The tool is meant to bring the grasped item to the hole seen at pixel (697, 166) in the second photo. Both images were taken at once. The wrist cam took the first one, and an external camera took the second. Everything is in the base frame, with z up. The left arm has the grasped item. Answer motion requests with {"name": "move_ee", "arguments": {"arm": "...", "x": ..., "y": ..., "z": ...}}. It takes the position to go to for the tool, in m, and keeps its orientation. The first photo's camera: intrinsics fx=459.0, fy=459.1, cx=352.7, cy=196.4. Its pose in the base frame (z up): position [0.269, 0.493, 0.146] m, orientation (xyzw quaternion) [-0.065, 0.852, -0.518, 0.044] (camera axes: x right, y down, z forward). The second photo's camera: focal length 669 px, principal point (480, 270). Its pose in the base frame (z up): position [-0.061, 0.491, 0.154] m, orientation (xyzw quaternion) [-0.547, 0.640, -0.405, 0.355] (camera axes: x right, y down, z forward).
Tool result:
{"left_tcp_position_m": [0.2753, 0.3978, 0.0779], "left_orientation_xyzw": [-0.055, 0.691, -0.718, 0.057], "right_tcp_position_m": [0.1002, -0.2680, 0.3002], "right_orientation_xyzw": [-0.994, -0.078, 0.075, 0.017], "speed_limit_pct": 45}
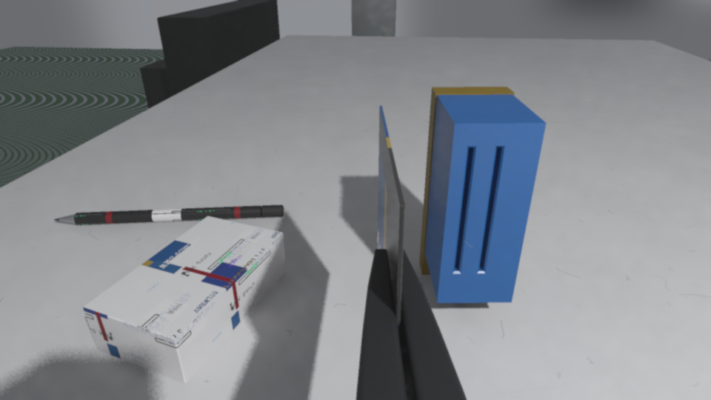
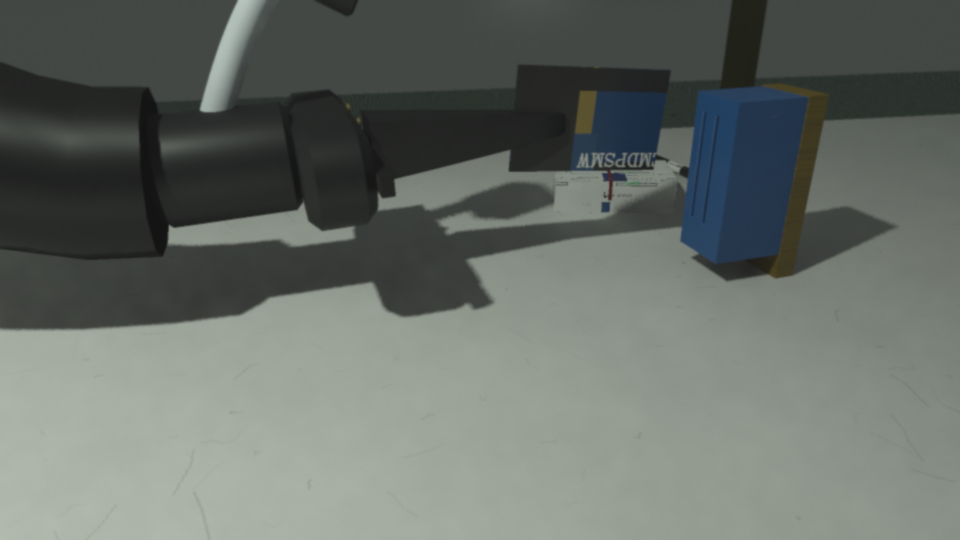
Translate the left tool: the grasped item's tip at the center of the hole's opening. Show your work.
Now at [0.2753, 0.3978, 0.0779]
Move by [-0.0324, -0.0075, -0.0166]
x: 0.2753 - 0.0324 = 0.2429
y: 0.3978 - 0.0075 = 0.3903
z: 0.0779 - 0.0166 = 0.0613
Answer: {"name": "move_ee", "arguments": {"arm": "left", "x": 0.2429, "y": 0.3903, "z": 0.0613}}
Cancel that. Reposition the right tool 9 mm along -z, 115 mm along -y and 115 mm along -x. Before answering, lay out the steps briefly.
Now at [0.1002, -0.2680, 0.3002]
Move by [-0.1150, -0.1150, -0.0090]
x: 0.1002 - 0.1150 = -0.0148
y: -0.2680 - 0.1150 = -0.3830
z: 0.3002 - 0.0090 = 0.2912
Answer: {"name": "move_ee", "arguments": {"arm": "right", "x": -0.0148, "y": -0.3830, "z": 0.2912}}
